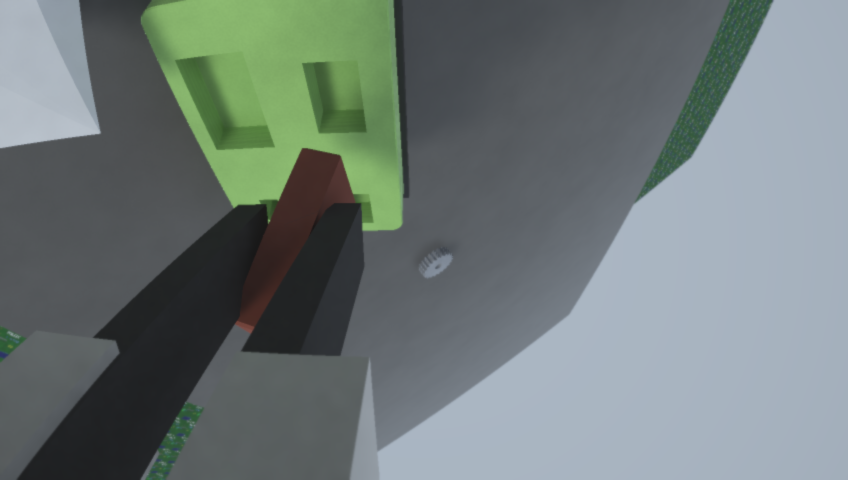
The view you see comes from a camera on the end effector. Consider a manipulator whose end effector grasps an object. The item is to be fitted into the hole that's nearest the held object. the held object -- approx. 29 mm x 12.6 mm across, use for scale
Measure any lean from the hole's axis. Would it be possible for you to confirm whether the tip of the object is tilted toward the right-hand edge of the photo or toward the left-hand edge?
It is tilted toward the right-hand edge.

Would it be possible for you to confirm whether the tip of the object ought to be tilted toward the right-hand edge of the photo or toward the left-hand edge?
It ought to be tilted toward the left-hand edge.

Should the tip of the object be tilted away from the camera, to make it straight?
Yes

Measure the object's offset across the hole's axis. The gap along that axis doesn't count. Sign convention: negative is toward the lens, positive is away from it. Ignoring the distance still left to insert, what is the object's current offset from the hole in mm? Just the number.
0.8

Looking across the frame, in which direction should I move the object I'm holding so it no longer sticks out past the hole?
To the left.

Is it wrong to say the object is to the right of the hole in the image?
No

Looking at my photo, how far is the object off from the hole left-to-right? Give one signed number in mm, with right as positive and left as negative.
+2.5 mm
